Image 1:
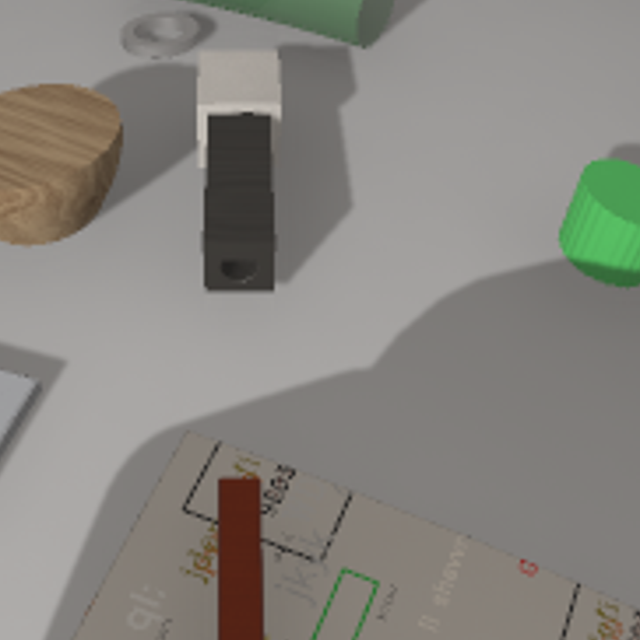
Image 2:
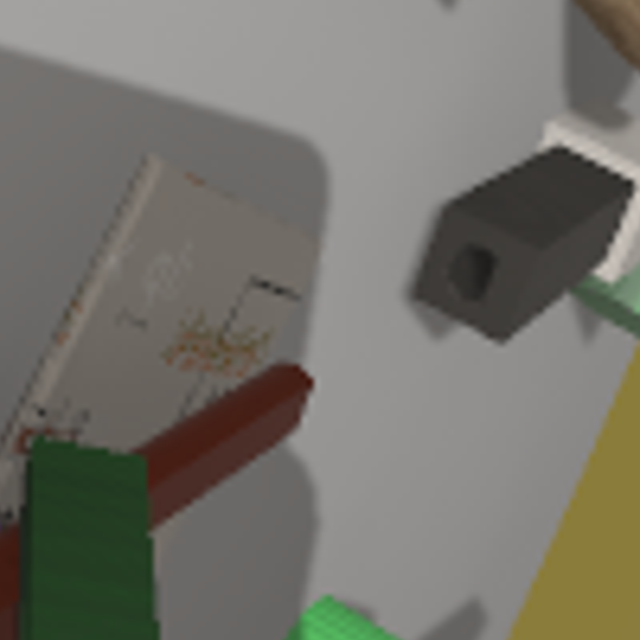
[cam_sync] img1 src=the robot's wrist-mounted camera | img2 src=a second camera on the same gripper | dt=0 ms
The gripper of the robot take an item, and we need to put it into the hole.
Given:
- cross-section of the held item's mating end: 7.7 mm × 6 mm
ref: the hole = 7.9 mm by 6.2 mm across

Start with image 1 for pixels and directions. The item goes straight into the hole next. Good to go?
Yes. It's lined up and straight, so slide it straight in.
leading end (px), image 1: (239, 483)
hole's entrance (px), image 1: (239, 268)
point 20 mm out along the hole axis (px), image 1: (239, 338)
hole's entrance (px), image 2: (474, 274)
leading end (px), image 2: (288, 396)
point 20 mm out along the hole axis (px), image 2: (415, 313)
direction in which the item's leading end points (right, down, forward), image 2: [0.59, -0.34, 0.74]
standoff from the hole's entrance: 53.7 mm
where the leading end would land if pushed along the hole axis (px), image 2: (474, 274)
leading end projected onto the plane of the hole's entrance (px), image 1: (239, 267)
